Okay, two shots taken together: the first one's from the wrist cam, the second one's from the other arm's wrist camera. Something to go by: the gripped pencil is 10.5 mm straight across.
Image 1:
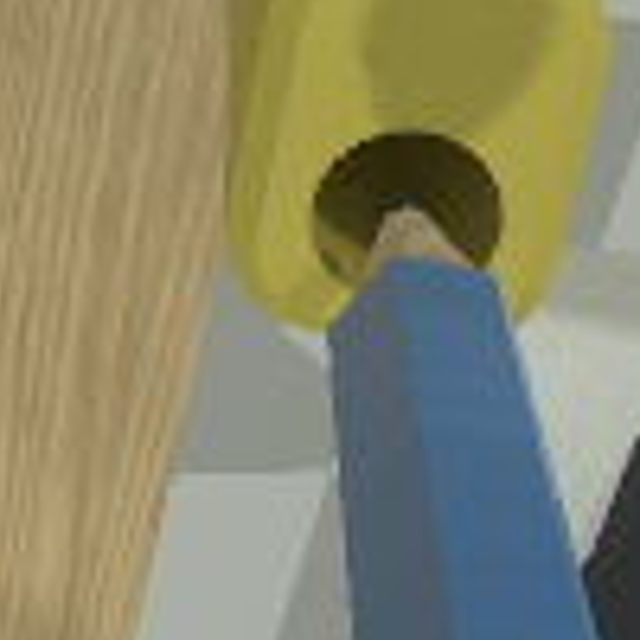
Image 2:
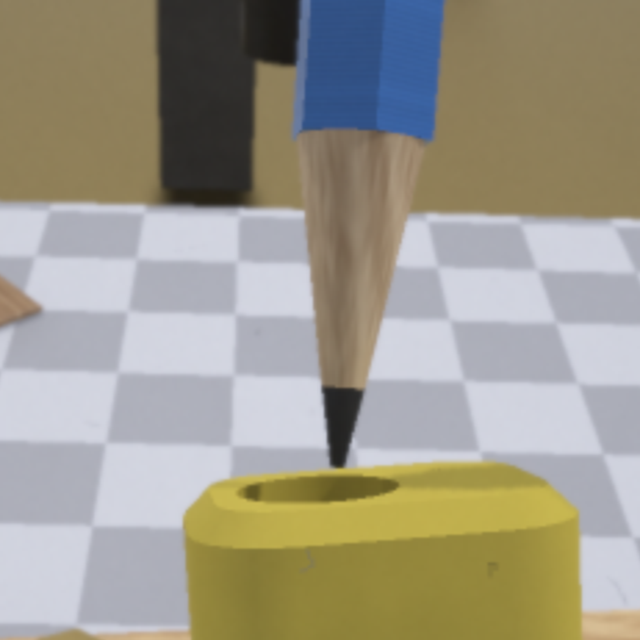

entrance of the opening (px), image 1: (406, 219)
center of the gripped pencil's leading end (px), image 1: (401, 203)
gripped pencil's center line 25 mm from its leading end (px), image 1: (428, 358)
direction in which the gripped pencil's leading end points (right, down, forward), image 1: [-0.03, -0.36, 0.93]
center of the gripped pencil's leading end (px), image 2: (337, 467)
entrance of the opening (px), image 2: (317, 488)
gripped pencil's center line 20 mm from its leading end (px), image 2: (357, 184)
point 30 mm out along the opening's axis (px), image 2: (295, 53)
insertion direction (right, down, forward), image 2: [0.06, 0.99, 0.12]
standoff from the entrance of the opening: 1.3 mm
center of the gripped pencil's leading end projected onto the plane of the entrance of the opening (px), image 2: (338, 485)
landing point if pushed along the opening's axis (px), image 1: (400, 193)

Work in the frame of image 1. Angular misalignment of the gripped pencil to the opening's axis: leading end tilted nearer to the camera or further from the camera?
further

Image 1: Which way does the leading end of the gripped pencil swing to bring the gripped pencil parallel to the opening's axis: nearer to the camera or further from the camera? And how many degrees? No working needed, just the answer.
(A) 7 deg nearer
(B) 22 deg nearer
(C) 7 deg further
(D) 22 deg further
A

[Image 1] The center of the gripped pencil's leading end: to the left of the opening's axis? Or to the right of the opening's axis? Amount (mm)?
0.2 mm left

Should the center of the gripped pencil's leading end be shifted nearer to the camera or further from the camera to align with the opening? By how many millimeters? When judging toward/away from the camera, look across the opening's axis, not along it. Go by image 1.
1.8 mm further

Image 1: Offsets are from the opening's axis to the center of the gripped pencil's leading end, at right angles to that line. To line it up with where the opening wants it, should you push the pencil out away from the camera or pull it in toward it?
Push out

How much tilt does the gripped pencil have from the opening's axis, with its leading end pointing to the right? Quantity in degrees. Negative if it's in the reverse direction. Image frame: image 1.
-1
